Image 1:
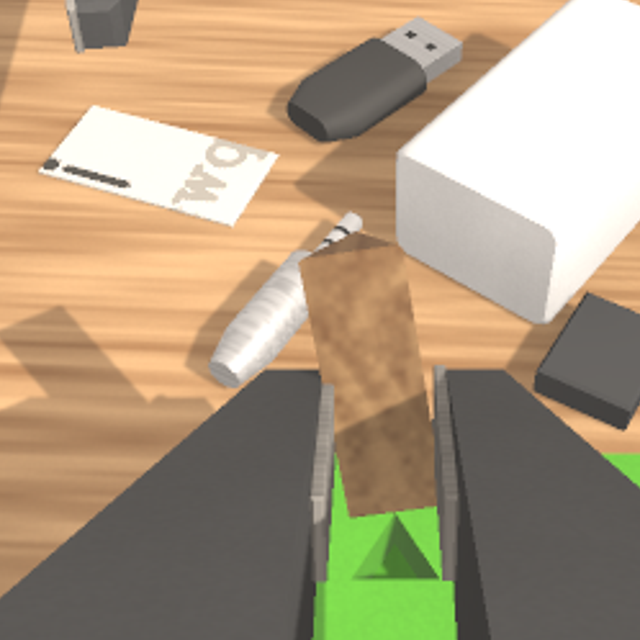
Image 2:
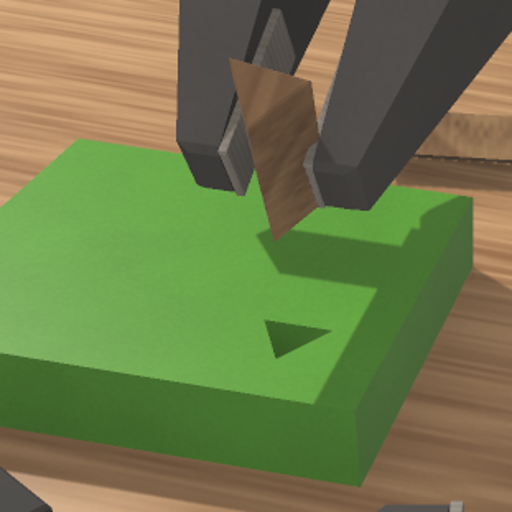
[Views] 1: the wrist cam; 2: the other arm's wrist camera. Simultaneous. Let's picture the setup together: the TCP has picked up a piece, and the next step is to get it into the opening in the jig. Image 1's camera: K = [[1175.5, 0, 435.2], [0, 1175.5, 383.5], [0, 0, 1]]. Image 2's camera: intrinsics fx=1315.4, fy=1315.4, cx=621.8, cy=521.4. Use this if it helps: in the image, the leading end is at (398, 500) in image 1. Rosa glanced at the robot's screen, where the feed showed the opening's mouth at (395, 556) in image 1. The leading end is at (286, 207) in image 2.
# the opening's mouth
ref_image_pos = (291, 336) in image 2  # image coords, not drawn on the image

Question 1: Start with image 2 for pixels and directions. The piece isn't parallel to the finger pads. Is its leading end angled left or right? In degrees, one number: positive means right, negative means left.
-9
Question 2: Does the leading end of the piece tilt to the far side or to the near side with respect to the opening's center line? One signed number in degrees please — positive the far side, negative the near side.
+32
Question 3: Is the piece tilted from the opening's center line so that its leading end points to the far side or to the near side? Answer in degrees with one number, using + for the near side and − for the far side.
-32
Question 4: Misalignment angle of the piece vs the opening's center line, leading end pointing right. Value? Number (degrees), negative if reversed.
+3
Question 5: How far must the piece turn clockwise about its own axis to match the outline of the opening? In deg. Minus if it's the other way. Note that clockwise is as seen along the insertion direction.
0
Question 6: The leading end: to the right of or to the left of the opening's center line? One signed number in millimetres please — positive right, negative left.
+1.4
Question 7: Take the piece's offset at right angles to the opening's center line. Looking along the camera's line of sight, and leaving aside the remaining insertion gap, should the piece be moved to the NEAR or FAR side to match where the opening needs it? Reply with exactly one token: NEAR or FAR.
NEAR
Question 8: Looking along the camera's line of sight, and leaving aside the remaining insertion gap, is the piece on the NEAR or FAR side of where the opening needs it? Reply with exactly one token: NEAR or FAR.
FAR
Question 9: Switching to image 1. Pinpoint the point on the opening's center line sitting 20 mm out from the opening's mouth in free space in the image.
(396, 469)
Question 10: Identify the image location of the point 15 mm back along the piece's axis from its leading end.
(375, 375)
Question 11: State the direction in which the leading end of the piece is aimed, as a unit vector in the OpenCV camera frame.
[0.15, 0.92, 0.36]
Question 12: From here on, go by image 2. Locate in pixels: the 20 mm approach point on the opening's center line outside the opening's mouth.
(278, 219)
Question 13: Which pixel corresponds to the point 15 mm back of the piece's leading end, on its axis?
(275, 151)
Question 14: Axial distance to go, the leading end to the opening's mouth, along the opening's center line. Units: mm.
19.8 mm
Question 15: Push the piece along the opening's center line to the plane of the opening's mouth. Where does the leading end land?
(299, 322)
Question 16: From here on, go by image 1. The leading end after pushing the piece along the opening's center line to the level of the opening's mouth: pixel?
(397, 584)
